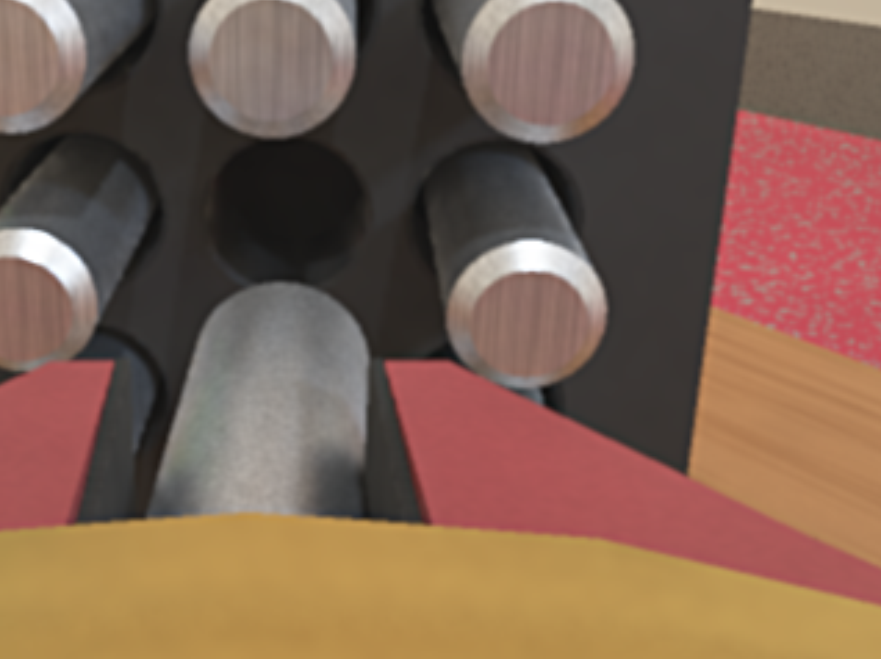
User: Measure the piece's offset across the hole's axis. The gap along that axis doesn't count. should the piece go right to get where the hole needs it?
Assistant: no
